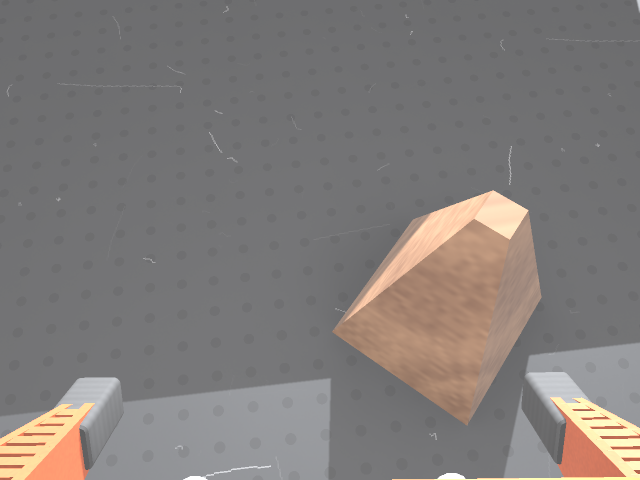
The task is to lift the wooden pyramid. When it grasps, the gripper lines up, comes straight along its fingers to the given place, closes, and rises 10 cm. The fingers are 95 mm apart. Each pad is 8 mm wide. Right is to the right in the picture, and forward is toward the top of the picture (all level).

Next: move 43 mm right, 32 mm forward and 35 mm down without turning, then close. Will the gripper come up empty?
Yes

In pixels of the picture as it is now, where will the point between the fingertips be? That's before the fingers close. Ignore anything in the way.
(458, 309)

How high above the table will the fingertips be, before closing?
39 mm

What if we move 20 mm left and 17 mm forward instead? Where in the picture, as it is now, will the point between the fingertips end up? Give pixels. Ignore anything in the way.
(242, 323)

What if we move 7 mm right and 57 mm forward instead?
(347, 183)

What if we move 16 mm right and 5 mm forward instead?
(389, 374)

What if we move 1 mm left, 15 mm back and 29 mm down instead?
(319, 469)

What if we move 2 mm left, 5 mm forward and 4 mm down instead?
(316, 375)

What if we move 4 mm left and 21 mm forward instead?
(307, 308)

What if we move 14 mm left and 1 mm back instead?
(264, 400)
